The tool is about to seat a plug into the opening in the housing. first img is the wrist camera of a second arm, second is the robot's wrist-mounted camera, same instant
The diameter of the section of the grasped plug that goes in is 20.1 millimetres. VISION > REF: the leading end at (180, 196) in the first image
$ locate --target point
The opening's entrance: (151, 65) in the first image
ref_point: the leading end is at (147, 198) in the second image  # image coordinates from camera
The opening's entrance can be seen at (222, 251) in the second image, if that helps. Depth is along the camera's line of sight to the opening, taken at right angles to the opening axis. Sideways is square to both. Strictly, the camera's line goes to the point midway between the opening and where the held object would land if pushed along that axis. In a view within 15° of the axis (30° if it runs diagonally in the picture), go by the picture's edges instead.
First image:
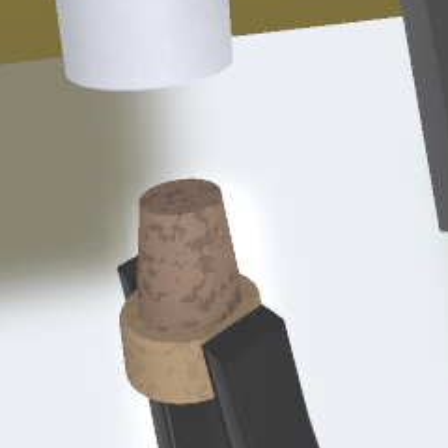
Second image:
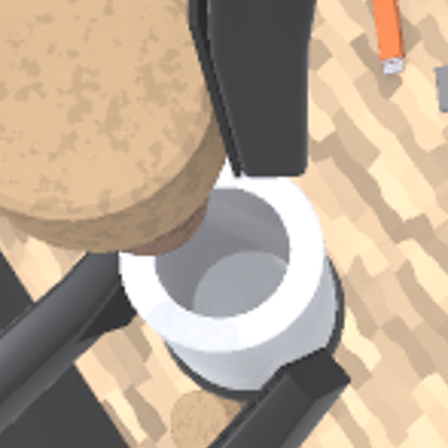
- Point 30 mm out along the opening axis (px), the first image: (166, 208)
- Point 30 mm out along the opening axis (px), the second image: (187, 187)
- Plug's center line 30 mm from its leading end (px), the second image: (89, 109)
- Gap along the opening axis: 25.3 mm
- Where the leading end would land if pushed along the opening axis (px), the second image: (182, 251)
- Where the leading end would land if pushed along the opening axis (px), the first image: (168, 71)
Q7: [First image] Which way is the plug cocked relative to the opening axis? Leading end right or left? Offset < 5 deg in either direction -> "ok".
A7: ok
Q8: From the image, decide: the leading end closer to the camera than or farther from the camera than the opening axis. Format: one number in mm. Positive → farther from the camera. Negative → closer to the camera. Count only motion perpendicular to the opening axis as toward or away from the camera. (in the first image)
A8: -5.1
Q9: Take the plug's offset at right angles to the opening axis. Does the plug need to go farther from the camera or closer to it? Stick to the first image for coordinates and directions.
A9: Farther from the camera, by 5.1 mm.
